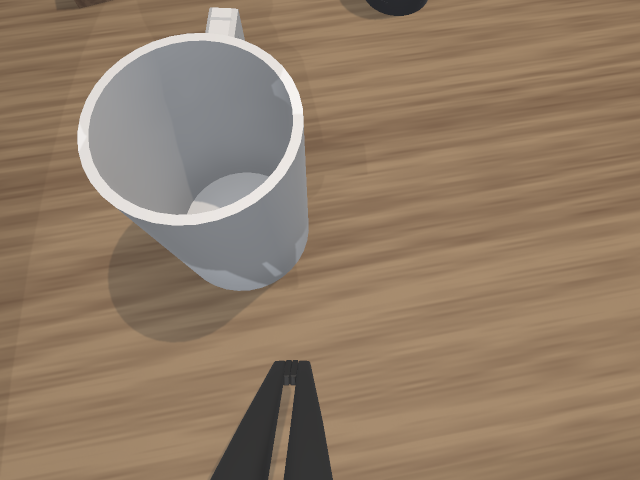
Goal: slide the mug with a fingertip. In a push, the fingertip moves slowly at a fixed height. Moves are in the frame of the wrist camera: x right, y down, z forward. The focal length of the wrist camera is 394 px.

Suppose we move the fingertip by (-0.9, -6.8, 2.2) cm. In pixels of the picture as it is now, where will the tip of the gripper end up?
(277, 209)

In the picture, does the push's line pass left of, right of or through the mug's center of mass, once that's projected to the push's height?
Right of it

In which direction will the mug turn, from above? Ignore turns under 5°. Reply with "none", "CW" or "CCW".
CCW

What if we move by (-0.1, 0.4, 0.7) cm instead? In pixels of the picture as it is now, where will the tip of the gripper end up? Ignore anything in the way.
(292, 368)

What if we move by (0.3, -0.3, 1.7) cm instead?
(302, 346)

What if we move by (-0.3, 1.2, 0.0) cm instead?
(285, 393)

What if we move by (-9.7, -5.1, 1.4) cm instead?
(84, 245)
